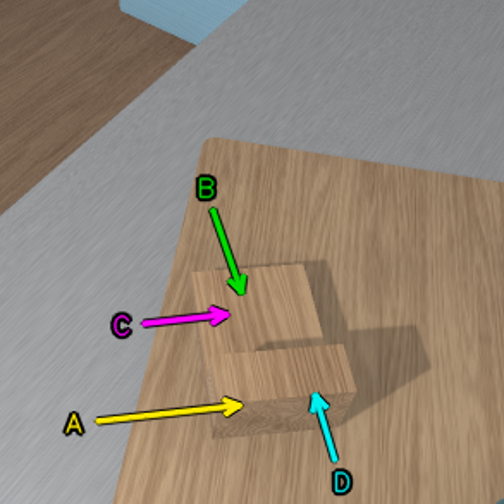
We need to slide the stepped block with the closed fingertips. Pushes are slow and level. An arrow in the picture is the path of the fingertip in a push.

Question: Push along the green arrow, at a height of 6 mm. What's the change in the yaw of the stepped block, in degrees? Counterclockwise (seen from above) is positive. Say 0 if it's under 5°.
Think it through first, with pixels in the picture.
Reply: The push goes from (212, 210) to (241, 292).
In the picture, it goes mostly down.
The center of mass is at (266, 358). Projected to the push's height, it's at (264, 365).
The push's line passes through the center of mass.
Pushing down, through the center of mass, slides it with almost no turn.
Answer: 0
